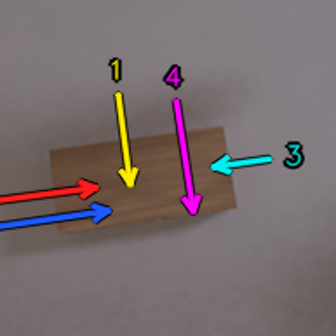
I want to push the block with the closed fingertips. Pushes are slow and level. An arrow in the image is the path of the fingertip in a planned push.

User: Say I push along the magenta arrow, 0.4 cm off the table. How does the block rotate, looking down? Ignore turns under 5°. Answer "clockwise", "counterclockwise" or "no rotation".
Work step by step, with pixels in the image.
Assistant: The push goes from [176, 101] to [193, 211].
In the image, it goes mostly down.
The center of mass is at [142, 180].
The push's line passes right of the center of mass.
Pushing down, right of the center of mass, turns it clockwise.
Answer: clockwise
